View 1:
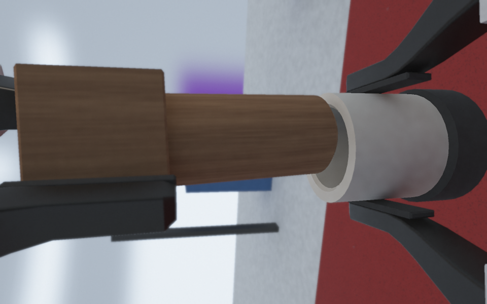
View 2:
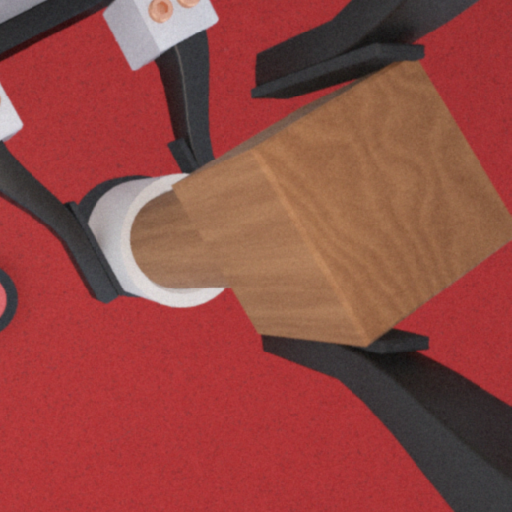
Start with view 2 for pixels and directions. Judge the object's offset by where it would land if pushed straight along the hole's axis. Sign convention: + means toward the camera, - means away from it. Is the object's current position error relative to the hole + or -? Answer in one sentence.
The error is +.
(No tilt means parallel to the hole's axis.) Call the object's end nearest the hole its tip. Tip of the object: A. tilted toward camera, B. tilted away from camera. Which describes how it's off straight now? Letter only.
B
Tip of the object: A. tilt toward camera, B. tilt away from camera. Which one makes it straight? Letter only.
A
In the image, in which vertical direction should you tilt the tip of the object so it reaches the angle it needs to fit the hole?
Up
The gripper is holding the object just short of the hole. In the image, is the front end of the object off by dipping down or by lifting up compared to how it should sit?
down
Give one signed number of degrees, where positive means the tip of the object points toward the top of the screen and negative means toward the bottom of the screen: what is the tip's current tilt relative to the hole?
-7
